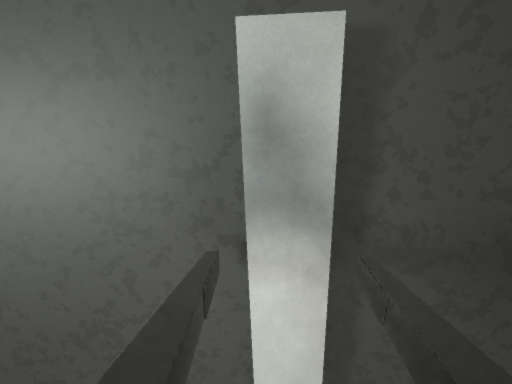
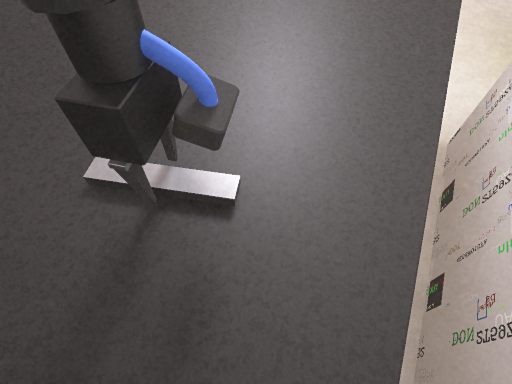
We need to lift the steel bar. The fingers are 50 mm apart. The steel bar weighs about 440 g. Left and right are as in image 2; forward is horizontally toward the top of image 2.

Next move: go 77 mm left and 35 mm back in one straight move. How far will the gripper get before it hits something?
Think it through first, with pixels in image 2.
Path of the gripper's tip: (163, 179) to (73, 208)
Height above the table: 8 mm to 8 mm
After 21 mm, a finger hits the steel bar at (155, 164).
Answer: About 21 mm
